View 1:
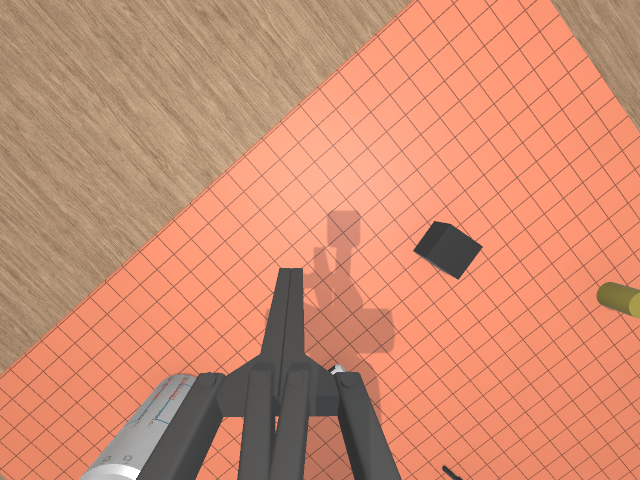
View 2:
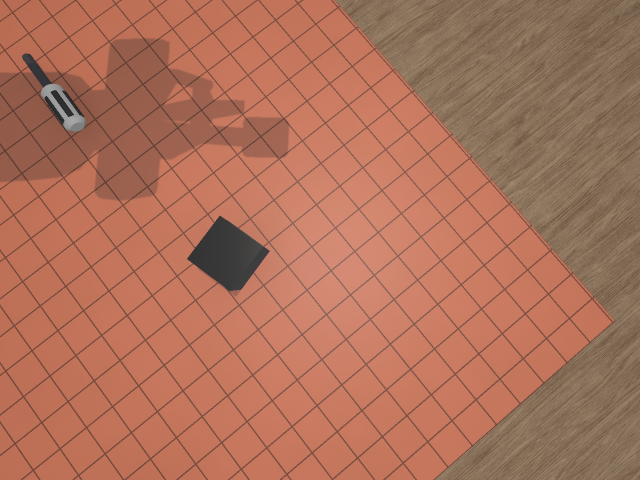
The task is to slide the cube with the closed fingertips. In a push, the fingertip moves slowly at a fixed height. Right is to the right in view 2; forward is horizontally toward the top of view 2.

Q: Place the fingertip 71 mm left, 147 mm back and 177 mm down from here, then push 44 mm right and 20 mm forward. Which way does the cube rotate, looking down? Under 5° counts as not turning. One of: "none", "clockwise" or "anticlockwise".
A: clockwise
